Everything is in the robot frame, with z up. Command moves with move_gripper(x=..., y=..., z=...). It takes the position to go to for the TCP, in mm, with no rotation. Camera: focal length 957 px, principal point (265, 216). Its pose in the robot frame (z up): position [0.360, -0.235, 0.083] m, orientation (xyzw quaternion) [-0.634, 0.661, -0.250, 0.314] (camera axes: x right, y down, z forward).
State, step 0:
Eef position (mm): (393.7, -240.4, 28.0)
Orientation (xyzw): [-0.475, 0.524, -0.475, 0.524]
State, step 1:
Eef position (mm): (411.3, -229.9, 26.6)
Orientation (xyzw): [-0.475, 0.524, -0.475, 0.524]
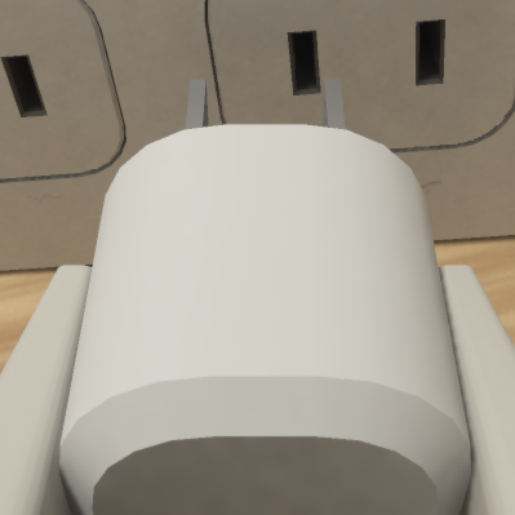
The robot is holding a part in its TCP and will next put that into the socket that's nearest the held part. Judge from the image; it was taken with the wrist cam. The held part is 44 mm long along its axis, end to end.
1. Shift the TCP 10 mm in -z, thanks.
move_gripper(x=411.3, y=-229.9, z=16.6)

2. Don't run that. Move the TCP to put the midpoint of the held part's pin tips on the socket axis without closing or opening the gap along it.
move_gripper(x=411.3, y=-240.3, z=26.5)

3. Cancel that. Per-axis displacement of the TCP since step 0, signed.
(17.6, 10.5, -1.4)
